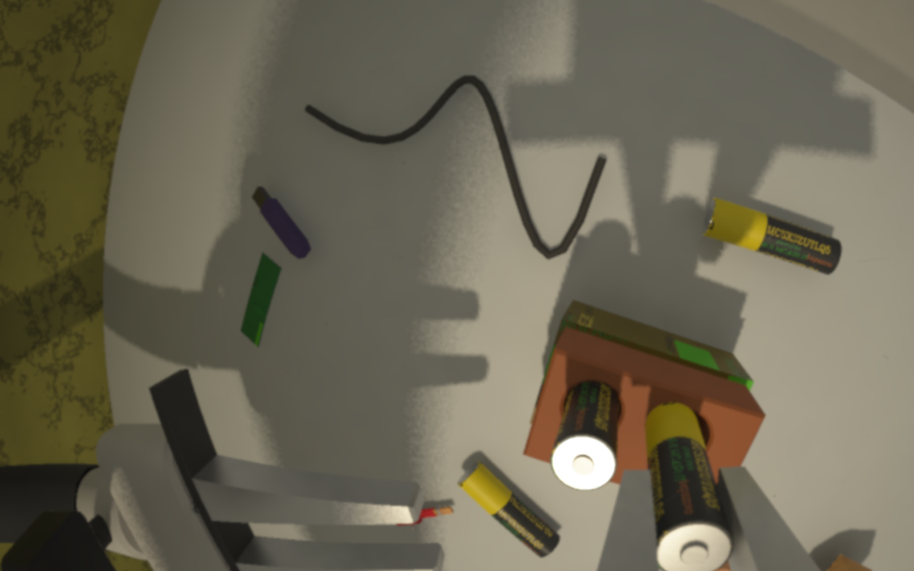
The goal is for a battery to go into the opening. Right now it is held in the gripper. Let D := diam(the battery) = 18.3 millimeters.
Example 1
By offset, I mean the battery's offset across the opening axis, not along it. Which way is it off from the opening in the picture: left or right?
Left
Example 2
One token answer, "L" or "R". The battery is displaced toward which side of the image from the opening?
L
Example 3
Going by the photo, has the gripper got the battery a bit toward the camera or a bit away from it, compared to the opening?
A bit toward the camera, 6.0 mm.
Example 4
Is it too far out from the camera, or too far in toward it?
Too far in toward the camera, 6.0 mm.
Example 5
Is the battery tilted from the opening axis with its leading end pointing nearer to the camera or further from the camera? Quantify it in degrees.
0°
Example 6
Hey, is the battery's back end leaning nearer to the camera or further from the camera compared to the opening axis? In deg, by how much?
0°
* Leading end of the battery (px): (671, 425)
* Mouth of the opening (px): (682, 437)
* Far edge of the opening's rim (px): (687, 460)
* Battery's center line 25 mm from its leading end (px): (677, 462)
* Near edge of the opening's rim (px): (677, 412)
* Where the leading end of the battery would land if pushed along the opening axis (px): (670, 424)
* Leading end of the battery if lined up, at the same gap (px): (682, 438)
